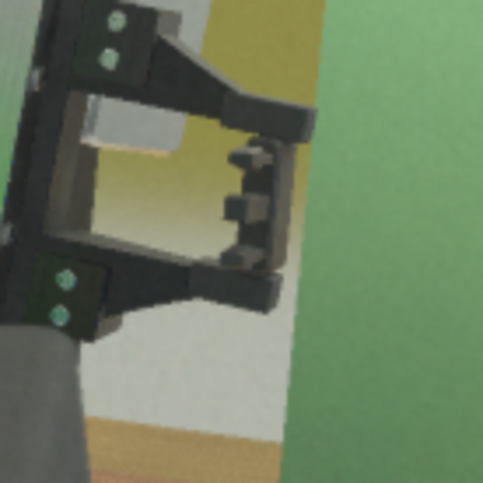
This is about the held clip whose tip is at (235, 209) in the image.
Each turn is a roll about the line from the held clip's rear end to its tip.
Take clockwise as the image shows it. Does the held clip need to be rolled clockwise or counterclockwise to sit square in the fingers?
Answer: clockwise
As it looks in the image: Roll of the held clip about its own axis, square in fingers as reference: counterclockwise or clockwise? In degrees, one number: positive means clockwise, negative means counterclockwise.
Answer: -7
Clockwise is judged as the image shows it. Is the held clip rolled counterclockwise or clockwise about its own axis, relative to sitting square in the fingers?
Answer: counterclockwise
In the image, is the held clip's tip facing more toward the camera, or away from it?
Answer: toward
